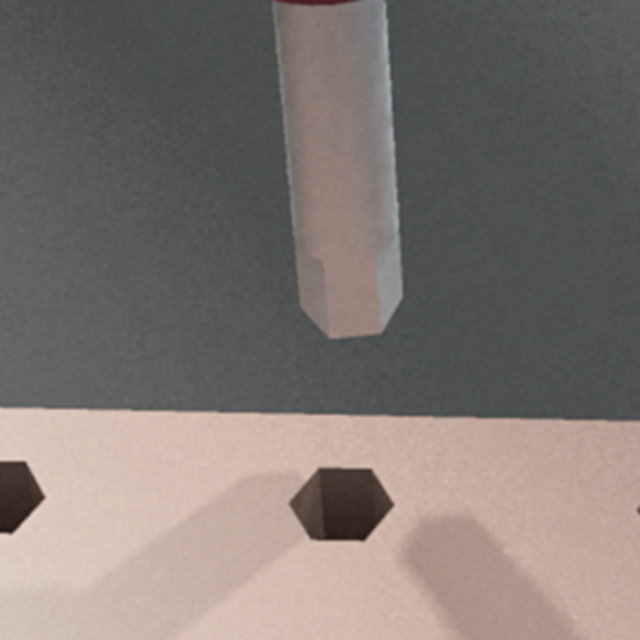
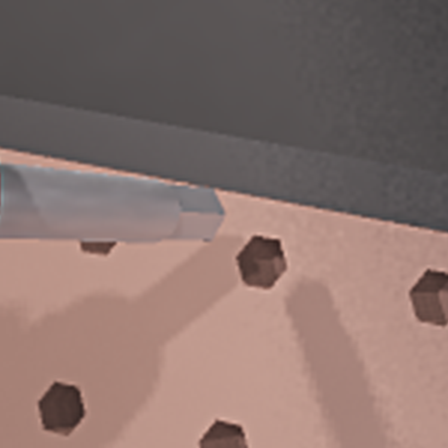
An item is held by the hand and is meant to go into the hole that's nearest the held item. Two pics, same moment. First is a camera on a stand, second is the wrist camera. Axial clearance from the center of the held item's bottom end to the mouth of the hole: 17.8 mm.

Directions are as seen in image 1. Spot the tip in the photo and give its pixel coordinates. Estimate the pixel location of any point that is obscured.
(352, 305)
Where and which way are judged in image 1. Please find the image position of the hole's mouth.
(341, 504)
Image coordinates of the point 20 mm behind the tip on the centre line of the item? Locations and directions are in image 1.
(339, 137)
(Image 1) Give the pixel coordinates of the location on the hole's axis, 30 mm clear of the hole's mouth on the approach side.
(322, 257)
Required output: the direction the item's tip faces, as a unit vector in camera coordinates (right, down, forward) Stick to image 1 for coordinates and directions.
[-0.03, 0.69, 0.73]
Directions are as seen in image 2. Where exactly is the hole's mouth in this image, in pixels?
(261, 262)
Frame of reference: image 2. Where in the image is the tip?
(201, 214)
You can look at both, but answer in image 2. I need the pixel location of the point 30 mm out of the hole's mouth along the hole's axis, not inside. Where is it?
(122, 251)
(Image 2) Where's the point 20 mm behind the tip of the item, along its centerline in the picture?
(95, 207)
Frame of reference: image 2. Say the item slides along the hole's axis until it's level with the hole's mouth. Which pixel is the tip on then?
(276, 224)
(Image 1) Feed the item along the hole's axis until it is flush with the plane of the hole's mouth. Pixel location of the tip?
(362, 448)
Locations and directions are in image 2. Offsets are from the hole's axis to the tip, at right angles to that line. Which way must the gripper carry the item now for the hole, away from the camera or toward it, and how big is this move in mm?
Away from the camera, 1.7 mm.
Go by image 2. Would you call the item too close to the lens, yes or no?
Yes
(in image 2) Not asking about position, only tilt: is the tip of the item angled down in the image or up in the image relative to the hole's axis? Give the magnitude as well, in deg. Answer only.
2 degrees up
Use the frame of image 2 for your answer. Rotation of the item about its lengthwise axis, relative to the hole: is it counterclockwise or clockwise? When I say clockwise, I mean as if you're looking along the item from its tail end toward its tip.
counterclockwise
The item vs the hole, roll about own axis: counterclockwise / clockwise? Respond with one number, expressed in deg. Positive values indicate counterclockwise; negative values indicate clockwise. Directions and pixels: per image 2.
10
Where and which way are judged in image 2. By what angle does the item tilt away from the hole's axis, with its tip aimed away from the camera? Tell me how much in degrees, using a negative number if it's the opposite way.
0
